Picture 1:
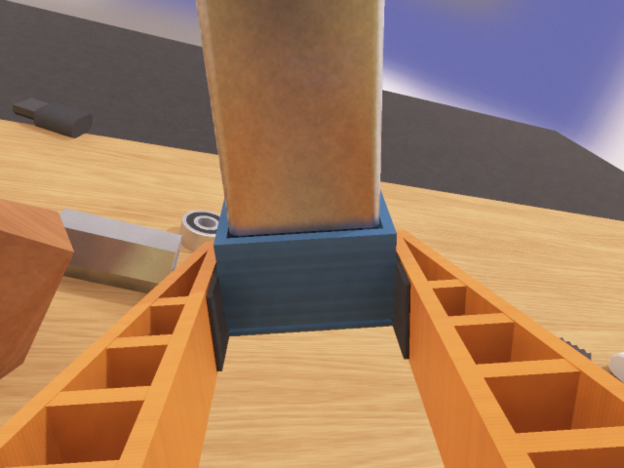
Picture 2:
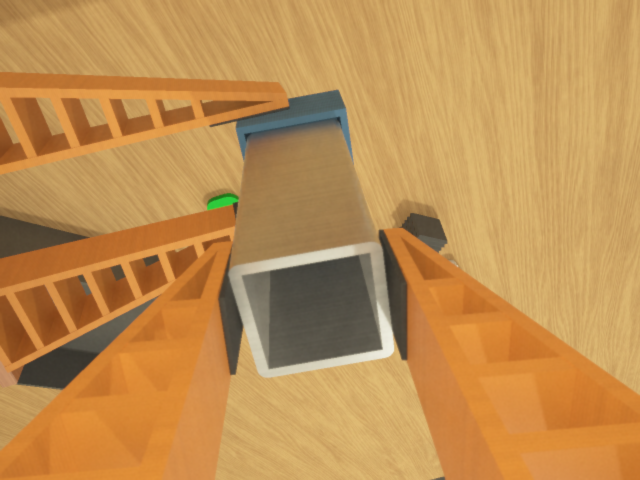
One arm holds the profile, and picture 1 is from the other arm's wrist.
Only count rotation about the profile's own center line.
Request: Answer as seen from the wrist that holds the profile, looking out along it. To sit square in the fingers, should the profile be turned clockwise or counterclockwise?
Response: Clockwise
